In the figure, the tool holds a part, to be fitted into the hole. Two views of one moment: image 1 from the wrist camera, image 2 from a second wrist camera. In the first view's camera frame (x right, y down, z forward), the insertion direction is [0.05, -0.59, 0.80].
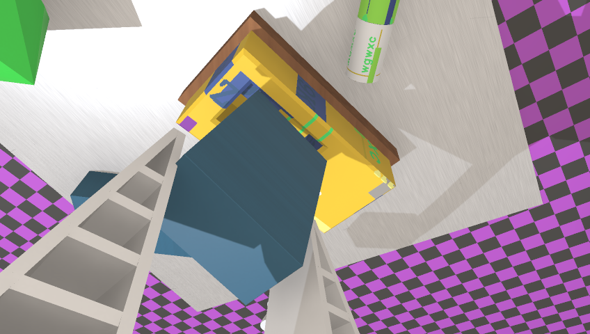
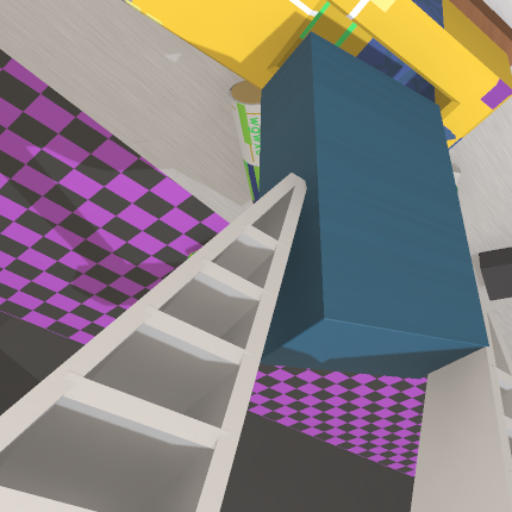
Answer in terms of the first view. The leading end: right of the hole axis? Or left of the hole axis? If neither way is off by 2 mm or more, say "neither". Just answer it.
Right
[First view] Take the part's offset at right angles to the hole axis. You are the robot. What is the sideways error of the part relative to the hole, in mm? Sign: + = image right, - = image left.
+3.3 mm
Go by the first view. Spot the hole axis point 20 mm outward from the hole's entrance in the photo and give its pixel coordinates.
(265, 156)
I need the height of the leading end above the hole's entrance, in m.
0.0068
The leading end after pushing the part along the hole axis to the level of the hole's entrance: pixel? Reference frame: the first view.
(276, 135)
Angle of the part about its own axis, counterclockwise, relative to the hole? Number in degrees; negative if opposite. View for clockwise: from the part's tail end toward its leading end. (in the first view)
0
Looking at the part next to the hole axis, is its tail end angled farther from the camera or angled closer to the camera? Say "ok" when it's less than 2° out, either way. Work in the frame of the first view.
Closer
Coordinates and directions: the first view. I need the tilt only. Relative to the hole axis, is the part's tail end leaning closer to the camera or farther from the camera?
Closer
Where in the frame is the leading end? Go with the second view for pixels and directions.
(355, 97)
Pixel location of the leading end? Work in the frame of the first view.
(275, 142)
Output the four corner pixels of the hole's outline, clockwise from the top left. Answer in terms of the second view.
(326, 4), (452, 104), (399, 152), (275, 69)
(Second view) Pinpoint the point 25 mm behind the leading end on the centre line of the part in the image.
(361, 159)
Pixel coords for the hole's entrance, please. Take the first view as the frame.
(269, 134)
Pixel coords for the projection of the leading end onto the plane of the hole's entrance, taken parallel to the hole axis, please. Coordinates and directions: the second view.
(356, 86)
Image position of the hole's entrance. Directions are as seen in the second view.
(367, 87)
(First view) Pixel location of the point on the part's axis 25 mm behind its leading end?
(263, 162)
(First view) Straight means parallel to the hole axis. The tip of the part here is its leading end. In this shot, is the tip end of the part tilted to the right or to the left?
It's tilted to the right.
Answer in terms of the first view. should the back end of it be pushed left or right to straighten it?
right
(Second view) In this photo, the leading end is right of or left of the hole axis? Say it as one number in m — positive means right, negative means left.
-0.0033
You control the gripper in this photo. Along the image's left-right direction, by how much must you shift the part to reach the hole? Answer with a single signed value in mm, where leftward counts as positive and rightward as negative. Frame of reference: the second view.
-3.3 mm
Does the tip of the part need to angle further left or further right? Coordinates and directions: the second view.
Further right
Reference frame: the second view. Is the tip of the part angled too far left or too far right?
Too far left
